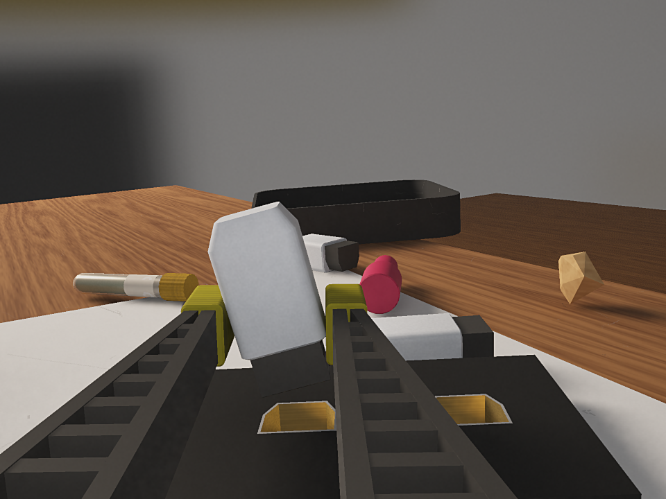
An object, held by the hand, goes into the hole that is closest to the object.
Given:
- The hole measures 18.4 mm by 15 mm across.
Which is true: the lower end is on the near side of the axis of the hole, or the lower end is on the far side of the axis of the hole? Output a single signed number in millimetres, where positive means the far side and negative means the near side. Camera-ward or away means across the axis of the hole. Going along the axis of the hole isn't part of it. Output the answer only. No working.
3.3
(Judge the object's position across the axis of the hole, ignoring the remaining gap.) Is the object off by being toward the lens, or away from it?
Away from the lens, 3.3 mm.
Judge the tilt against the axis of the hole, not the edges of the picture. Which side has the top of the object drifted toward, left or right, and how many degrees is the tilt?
Left, 12°
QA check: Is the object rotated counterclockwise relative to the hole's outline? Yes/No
Yes
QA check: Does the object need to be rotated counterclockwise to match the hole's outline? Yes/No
No
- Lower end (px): (297, 377)
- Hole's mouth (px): (299, 416)
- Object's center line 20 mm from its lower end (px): (276, 307)
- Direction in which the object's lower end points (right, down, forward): [0.26, 0.95, 0.19]
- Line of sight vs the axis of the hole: 63°
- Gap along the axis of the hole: 9.3 mm
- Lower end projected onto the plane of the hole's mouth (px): (300, 410)
